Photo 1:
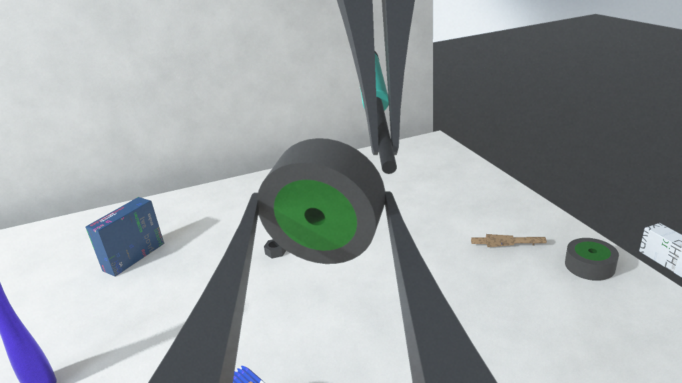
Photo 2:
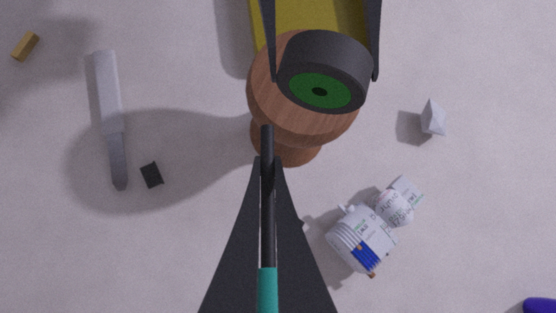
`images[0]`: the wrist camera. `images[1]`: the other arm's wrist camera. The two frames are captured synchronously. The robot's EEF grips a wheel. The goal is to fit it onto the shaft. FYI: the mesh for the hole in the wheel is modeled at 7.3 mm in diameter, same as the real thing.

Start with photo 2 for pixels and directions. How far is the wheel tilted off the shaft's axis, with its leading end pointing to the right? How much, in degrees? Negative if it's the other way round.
-17
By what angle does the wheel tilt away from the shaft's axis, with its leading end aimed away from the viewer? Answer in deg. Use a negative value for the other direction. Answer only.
-1
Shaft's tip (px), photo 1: x=389, y=167
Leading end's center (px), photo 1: x=329, y=188
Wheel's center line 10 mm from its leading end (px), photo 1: x=321, y=204
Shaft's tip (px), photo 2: x=267, y=127
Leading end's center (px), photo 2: x=319, y=91
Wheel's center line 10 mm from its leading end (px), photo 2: x=324, y=73
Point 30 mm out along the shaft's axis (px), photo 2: x=266, y=67
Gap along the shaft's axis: 16 mm
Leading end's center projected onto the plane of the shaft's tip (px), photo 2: x=321, y=125
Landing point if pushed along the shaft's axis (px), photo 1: x=328, y=164
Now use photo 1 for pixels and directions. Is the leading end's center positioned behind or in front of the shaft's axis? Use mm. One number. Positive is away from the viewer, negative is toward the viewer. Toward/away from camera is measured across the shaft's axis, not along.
-4
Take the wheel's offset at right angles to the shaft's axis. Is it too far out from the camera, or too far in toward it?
Too far in toward the camera, 4 mm.
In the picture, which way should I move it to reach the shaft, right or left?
right
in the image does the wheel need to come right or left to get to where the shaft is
right
